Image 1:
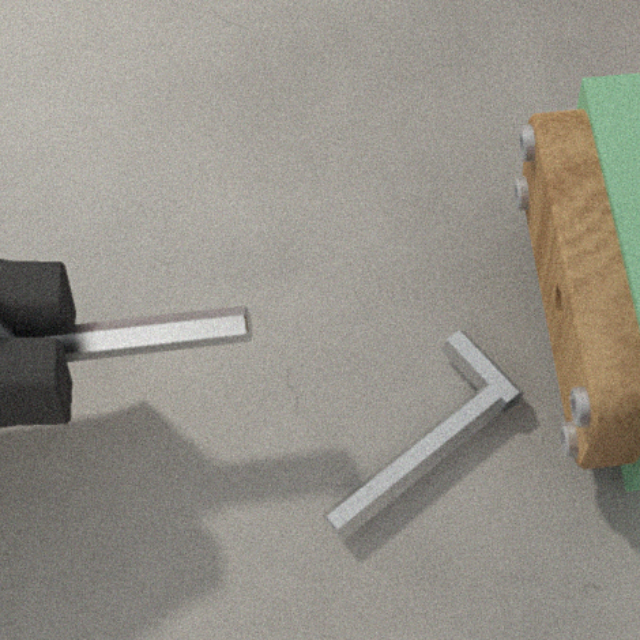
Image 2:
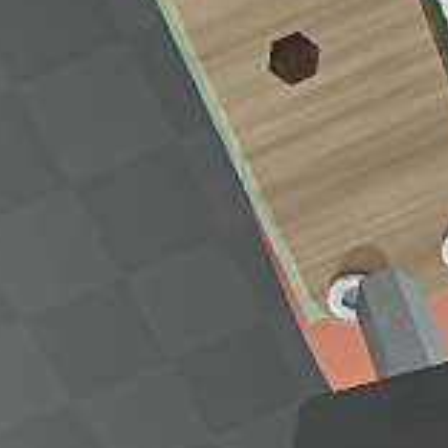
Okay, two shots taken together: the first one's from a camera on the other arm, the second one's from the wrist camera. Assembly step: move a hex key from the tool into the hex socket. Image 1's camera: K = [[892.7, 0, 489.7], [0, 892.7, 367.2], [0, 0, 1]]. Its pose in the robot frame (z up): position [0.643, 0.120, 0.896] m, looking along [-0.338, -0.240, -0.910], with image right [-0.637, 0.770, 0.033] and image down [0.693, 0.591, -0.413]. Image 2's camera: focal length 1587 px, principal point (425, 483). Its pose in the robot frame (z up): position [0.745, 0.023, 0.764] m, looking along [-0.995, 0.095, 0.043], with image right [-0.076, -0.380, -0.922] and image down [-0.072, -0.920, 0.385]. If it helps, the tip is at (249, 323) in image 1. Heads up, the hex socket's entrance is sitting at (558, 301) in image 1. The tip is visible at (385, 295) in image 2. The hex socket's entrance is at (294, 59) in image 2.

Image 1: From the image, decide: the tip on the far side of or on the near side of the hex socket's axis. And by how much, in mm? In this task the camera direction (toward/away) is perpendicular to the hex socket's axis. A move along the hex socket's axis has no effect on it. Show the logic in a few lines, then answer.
Image 1: tip at (249, 323), hex socket at (558, 301)
Image 2: tip at (385, 295), hex socket at (294, 59)
Let g be the gap along the axis, d the offset away from image 1's camera, and s the offset downward in image 1
s ≈ -2.2 mm
In image 1 it looks 49.7 mm out along the axis: 0.98 g + 0.17 d = 49.7
In image 2 it looks 0.2 mm across the axis (right is positive): 0.9 d + 0.43 s = 0.2
Solving: g = 50.5 mm, d = 1.3 mm
Answer: far side, 1.3 mm
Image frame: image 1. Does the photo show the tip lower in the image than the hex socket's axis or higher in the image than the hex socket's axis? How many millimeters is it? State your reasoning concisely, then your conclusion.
Tip at (249, 323), hex socket at (558, 301)
Gap along the axis ≈ 50.3 mm
Pushed straight in, it lands at (556, 289)
Its miss has a component of 13.1 px toward the top of the picture
Scale that way ≈ 6.06 px/mm
Offset = 13.1 / 6.06 = 2.2 mm
Answer: higher, 2.2 mm
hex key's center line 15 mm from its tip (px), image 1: (154, 334)
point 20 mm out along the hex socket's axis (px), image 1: (438, 315)
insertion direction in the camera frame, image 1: [0.99, -0.12, 0.09]
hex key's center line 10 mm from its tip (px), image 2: (408, 355)
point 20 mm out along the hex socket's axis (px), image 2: (320, 130)
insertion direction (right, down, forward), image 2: [-0.20, -0.56, 0.80]
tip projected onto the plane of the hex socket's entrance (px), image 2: (304, 79)
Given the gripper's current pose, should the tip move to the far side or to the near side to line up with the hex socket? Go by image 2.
near side
